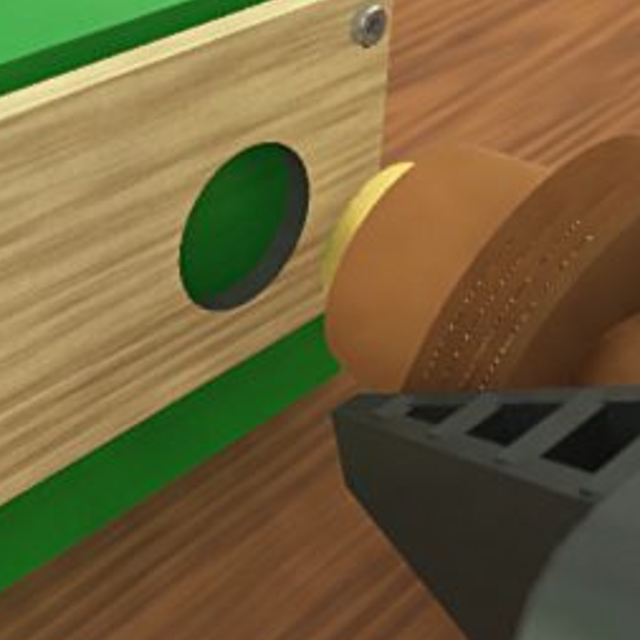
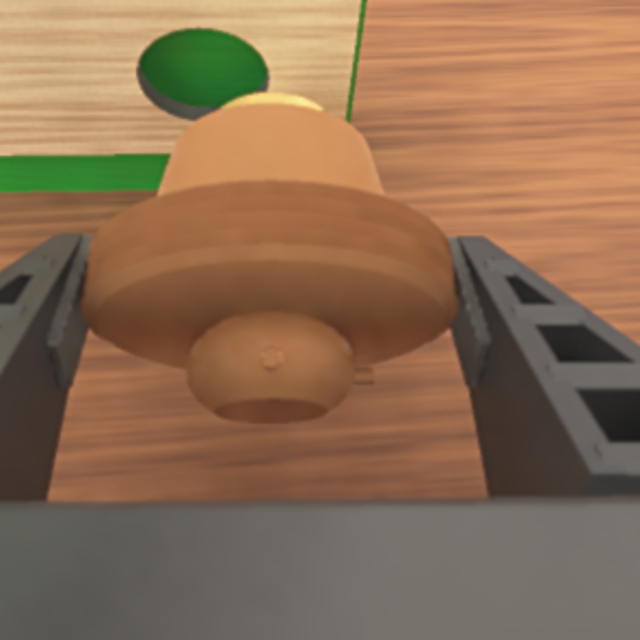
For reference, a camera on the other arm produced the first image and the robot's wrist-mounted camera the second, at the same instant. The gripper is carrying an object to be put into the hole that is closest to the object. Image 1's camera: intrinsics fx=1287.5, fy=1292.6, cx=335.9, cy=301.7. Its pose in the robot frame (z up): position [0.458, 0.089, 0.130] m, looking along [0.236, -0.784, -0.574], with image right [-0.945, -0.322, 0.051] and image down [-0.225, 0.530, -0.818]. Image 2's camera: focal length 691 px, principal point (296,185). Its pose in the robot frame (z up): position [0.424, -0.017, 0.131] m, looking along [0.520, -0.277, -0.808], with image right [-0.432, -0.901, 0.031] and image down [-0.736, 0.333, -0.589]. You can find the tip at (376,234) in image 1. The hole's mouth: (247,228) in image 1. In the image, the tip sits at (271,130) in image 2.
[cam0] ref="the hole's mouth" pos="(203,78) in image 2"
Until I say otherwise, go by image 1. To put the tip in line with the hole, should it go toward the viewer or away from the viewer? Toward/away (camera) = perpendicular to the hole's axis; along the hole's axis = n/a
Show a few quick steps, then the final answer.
Image 1: tip at (376,234), hole at (247,228)
Image 2: tip at (271,130), hole at (203,78)
Let g be the gap along the axis, d the offset away from image 1's camera, and s the offset downward in image 1
s ≈ -7.2 mm
In image 1 it looks 15.0 mm out along the axis: 0.8 g + 0.6 d + 0.02 s = 15.0
In image 2 it looks 11.9 mm across the axis (right is positive): 0.84 d - 0.55 s = 11.9
Solving: g = 11.8 mm, d = 9.5 mm
Final answer: toward
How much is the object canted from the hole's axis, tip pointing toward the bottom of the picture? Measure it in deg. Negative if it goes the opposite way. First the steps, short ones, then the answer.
Tip at (376,234)
30 mm back along its center line: (561,355)
If it were straight, that would be at (569,333)
The difference has a component of 22.6 px toward the bottom of the picture
At about 8.51 px/mm, that's 22.6 / 8.51 = 2.7 mm
Its tail end leans asin(2.7 / 30) = 5° that way, so its tip points toward the top of the picture
Final answer: -5
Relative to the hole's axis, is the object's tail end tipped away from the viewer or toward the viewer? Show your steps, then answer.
If it were straight, the object would be seen about 58° from end-on
It's seen about 61° from end-on
Its tail end leans 61 - 58 = 3° away from the viewer, so its tip points toward the viewer
Final answer: away
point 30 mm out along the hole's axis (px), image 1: (428,328)
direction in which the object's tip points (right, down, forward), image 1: [-0.72, -0.50, 0.48]
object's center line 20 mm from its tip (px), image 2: (271,236)
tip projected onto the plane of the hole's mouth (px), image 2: (270,80)
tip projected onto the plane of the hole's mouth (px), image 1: (310,199)
